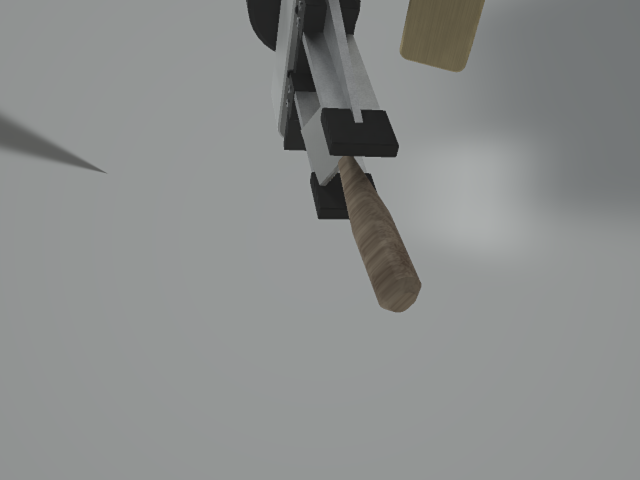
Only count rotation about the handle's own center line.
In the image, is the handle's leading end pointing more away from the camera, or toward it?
toward
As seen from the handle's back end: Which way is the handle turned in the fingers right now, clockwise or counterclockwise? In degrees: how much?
counterclockwise, 30 degrees
